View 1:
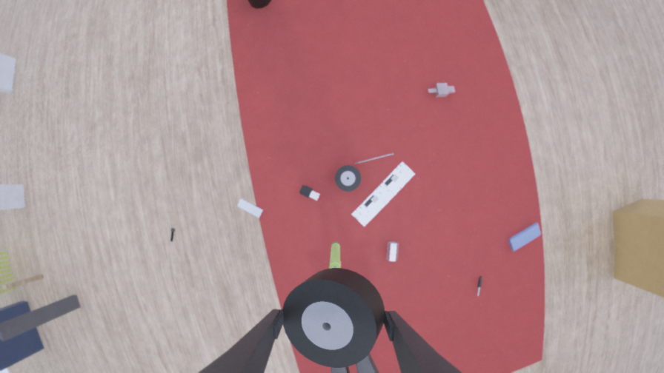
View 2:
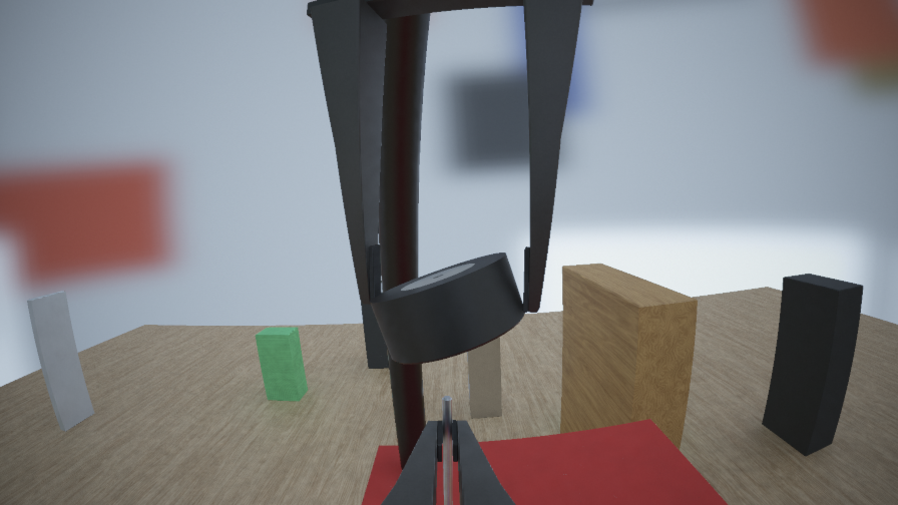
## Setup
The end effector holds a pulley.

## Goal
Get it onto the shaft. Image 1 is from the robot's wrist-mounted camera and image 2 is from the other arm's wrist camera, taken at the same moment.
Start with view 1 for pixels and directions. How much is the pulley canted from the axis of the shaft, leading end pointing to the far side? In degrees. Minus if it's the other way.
-1

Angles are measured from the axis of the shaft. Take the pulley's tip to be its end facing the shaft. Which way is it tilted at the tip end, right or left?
right

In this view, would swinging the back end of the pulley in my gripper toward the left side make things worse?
Yes

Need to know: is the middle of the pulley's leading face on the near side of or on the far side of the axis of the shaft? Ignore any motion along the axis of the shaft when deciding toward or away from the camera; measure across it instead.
near side

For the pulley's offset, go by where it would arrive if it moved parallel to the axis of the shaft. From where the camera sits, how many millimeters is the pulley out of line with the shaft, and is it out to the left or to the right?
3.7 mm, to the right
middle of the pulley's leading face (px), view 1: [340, 309]
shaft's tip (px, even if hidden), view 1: [333, 296]
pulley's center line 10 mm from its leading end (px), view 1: [334, 317]
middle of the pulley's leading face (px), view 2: [458, 334]
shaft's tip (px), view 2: [447, 396]
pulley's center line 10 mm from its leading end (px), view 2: [448, 305]
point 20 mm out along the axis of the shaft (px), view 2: [446, 341]
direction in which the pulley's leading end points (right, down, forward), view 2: [0.33, 0.94, 0.05]
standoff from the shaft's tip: 0.0225 m
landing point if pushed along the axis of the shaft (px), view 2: [458, 396]
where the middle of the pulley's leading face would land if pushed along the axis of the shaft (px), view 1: [340, 294]

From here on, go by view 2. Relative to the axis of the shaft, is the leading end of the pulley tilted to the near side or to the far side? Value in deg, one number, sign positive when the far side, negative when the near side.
-3

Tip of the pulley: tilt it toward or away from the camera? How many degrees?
Away, 3°
